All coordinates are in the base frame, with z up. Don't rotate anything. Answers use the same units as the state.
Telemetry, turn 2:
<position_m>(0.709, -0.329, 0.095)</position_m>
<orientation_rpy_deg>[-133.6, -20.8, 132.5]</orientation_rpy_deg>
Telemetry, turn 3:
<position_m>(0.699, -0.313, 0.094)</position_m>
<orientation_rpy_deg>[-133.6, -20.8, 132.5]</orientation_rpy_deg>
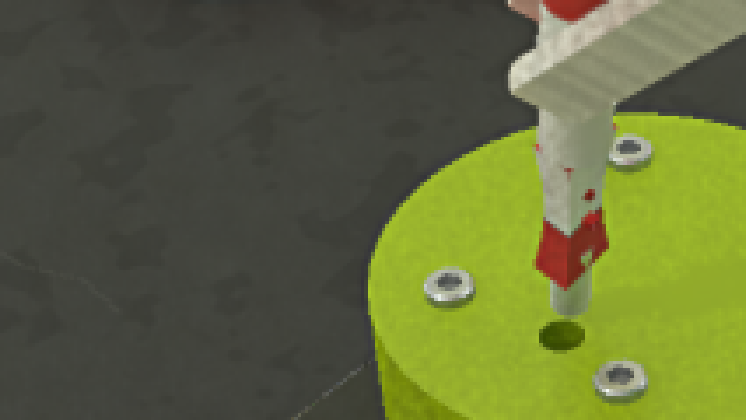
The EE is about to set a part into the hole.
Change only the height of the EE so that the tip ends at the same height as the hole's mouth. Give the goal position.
(0.699, -0.313, 0.091)
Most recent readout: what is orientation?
[-133.6, -20.8, 132.5]
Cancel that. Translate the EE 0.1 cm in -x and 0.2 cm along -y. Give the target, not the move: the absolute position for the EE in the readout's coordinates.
(0.698, -0.315, 0.094)
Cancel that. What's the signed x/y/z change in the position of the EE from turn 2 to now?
(-0.010, 0.016, -0.001)
